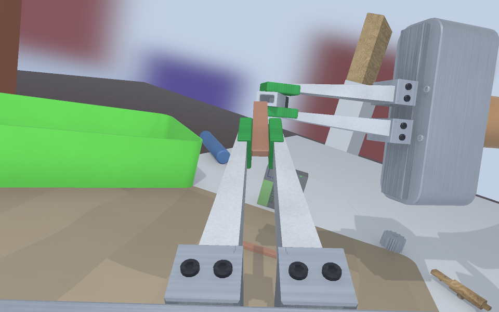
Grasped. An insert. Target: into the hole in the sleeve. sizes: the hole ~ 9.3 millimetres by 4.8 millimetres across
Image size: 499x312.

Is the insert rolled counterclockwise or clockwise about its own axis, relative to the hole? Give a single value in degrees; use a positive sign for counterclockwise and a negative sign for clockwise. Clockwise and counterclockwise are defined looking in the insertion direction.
0.0
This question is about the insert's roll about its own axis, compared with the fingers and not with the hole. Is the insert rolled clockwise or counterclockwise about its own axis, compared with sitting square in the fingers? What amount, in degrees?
0.0 deg
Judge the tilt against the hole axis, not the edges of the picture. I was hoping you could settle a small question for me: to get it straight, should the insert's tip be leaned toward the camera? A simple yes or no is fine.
Yes
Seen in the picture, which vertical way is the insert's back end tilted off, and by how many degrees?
Down, 21.6°
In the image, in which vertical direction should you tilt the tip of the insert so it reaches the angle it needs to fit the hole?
Down
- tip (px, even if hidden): x=260, y=103
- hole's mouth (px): x=266, y=98
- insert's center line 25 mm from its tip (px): x=260, y=122
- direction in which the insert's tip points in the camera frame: [0.03, -0.53, 0.85]
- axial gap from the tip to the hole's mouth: 12.3 mm
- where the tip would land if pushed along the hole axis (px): x=265, y=105
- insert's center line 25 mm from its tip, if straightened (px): x=247, y=100
